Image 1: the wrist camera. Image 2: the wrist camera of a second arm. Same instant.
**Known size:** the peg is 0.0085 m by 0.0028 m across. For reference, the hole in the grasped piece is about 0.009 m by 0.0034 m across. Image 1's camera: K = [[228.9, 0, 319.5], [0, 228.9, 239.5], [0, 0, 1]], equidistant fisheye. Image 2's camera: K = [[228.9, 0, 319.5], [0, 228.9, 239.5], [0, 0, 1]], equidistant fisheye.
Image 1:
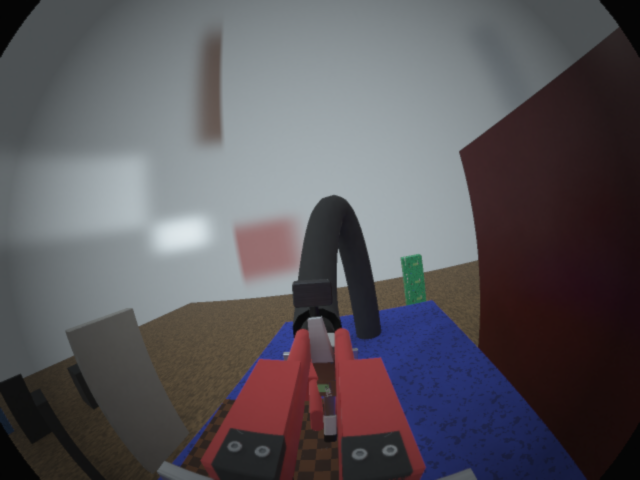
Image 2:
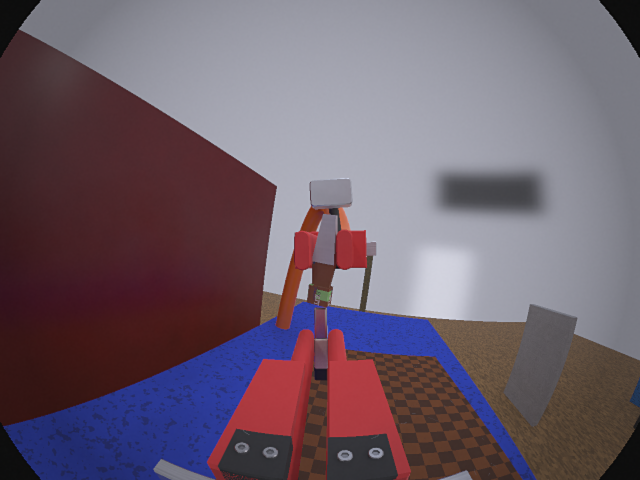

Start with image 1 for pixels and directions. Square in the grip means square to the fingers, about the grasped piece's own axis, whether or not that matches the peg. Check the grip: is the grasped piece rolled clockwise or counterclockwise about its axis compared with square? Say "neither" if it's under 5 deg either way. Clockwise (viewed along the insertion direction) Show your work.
Across its leading end, its midline runs from (321, 393) to (341, 393)
Square in the fingers, that would run from (321, 394) to (341, 391)
So it's rolled about 14° clockwise
Answer: clockwise
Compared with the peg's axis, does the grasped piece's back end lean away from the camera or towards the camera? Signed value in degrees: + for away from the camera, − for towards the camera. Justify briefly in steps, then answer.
If it were straight, the grasped piece would be seen about 51° from end-on
It's seen about 57° from end-on
Its back end leans 57 - 51 = 6° away from the camera, so its leading end points towards the camera
Answer: 6
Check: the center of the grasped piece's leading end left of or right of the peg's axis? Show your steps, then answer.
Leading end at (331, 393), peg at (329, 394)
Gap along the axis ≈ 2.5 mm
Pushed straight on, it lands at (331, 395)
Its miss has a component of 1.7 px right
Scale that way ≈ 1.45 px/mm
Offset = 1.7 / 1.45 = 1.2 mm
Answer: right
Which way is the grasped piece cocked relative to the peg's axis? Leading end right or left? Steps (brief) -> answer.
Leading end at (331, 393)
50 mm back along its center line: (316, 328)
If it were straight, that would be at (329, 330)
The difference has a component of 12.8 px left
At about 1.62 px/mm, that's 12.8 / 1.62 = 7.9 mm
Its back end leans asin(7.9 / 50) = 9° that way, so its leading end points right
Answer: right
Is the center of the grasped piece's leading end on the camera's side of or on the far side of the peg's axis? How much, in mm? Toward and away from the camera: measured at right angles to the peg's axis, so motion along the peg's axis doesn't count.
camera's side, 1.5 mm
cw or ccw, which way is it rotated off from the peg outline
cw
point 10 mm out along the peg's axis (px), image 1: (329, 383)
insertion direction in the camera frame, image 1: [0.04, 1.00, 0.01]
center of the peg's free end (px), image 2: (320, 307)
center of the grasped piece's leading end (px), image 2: (318, 303)
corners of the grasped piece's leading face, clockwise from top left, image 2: (306, 302), (311, 299), (330, 304), (326, 307)
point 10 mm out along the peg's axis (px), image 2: (320, 292)
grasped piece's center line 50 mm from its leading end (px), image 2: (328, 226)
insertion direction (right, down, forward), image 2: [0.02, 1.00, -0.04]
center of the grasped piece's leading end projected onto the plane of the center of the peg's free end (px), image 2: (318, 307)
